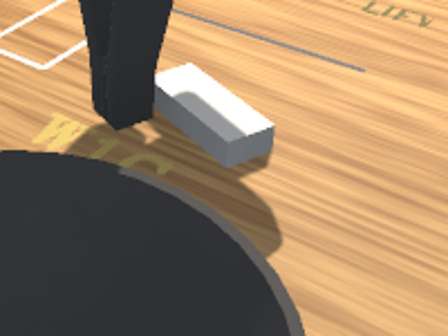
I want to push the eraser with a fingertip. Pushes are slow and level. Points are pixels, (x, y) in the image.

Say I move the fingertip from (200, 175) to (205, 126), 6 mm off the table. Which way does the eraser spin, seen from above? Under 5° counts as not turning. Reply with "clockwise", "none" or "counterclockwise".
counterclockwise
